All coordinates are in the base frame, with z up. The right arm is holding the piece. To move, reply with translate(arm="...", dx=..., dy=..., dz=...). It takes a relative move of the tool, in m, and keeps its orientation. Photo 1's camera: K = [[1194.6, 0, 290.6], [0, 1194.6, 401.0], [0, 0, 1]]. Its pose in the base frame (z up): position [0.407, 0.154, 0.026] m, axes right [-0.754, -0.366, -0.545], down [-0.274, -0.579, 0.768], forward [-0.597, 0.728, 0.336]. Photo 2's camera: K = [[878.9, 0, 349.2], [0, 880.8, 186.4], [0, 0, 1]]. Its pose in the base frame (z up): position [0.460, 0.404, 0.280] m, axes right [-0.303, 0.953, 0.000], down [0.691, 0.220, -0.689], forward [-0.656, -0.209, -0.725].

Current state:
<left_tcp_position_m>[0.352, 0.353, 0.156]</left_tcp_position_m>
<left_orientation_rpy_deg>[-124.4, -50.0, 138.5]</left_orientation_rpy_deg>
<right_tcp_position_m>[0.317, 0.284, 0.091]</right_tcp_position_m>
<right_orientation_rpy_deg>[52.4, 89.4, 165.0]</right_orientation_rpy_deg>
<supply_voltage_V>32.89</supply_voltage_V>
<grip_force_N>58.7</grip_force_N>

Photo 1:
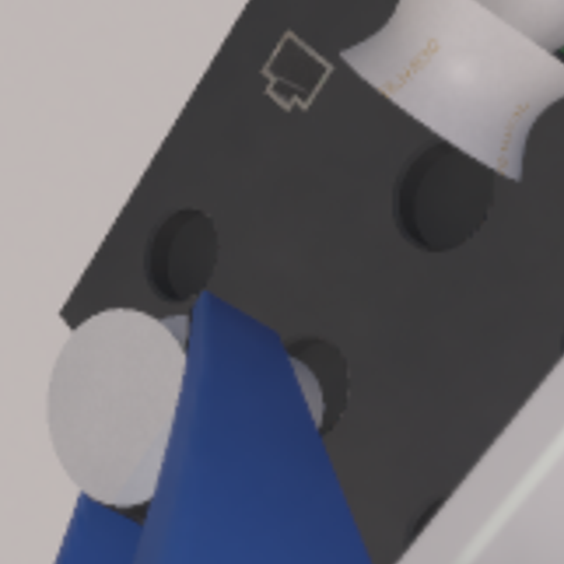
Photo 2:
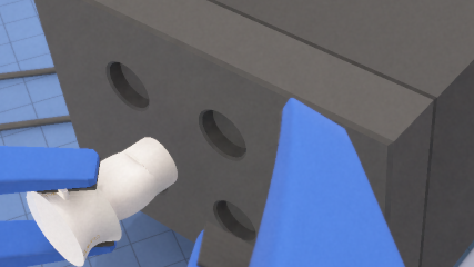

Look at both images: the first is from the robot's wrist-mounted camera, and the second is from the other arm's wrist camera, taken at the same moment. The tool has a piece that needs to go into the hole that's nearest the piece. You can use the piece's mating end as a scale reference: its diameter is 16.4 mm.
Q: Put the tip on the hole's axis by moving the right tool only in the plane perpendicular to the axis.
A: translate(arm="right", dx=0.003, dy=0.010, dz=0.002)
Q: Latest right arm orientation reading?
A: [52.4, 89.4, 165.0]
